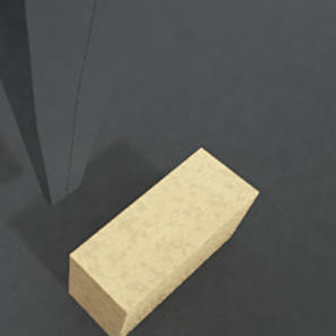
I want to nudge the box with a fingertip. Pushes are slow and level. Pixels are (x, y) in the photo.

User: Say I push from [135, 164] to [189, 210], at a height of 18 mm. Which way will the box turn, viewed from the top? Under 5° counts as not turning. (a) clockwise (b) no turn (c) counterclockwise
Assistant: a
